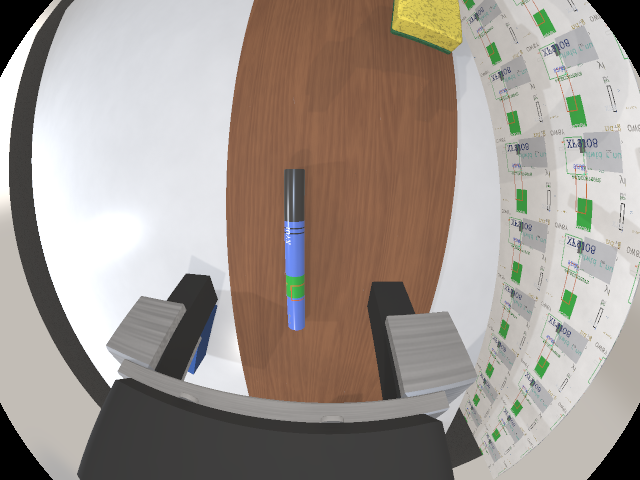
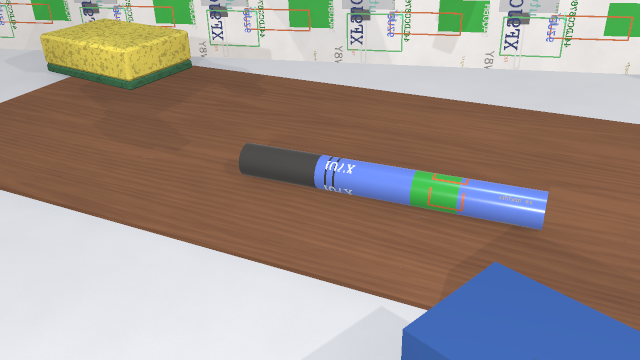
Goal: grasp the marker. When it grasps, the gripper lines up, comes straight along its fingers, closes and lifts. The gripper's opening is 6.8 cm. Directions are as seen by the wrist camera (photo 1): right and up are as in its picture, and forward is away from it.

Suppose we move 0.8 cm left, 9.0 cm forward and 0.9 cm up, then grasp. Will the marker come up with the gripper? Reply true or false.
true
